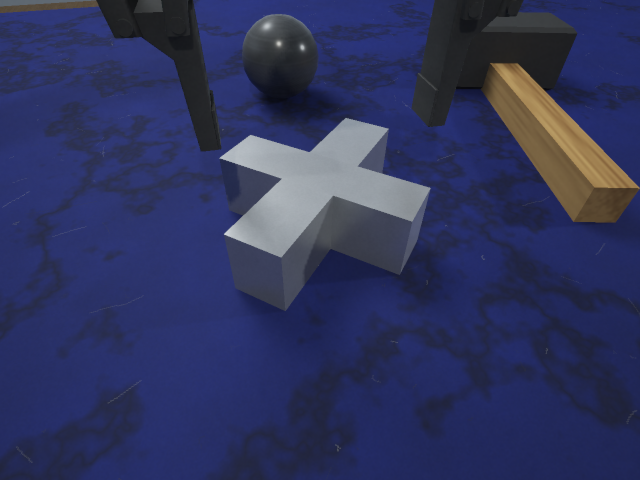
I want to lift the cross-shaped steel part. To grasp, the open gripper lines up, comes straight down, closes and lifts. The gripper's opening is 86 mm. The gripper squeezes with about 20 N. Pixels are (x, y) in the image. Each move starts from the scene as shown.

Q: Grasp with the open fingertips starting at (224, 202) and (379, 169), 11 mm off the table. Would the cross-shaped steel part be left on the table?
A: Yes.

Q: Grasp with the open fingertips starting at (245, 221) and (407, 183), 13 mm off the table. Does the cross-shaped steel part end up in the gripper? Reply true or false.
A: true

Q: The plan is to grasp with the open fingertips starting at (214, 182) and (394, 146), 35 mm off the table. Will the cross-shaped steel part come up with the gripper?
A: No.

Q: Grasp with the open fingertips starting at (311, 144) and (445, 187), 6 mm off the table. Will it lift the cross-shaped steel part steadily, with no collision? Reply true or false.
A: false

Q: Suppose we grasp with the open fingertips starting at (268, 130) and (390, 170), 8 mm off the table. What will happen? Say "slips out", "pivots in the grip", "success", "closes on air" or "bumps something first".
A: slips out

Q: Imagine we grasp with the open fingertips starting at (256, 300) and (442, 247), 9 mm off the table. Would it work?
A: No.

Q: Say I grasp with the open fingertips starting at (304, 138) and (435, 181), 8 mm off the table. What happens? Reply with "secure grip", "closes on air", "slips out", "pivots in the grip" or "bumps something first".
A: pivots in the grip

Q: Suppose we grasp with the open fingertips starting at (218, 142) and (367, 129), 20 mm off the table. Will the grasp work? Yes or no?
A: No

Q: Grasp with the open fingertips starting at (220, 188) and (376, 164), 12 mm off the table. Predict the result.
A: A finger hits the cross-shaped steel part on the way in.

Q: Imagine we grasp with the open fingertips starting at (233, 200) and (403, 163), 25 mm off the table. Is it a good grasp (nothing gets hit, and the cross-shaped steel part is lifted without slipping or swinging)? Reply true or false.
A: true

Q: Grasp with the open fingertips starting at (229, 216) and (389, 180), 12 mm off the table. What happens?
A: It's held firmly, and lifts cleanly.

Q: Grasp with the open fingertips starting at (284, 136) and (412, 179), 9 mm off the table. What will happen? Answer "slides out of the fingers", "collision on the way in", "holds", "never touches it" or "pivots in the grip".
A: pivots in the grip
